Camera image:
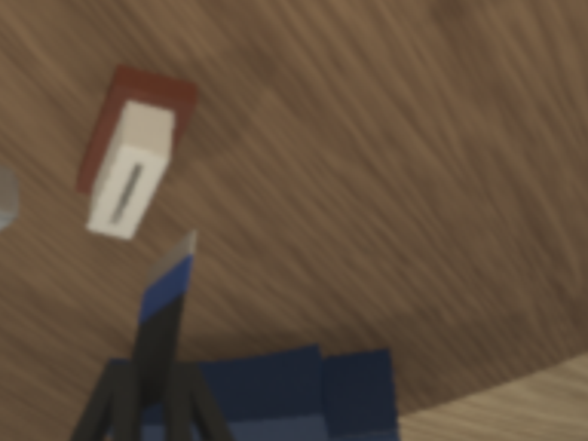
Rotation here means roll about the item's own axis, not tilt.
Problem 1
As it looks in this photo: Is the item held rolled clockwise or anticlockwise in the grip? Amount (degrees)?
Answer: 22° clockwise
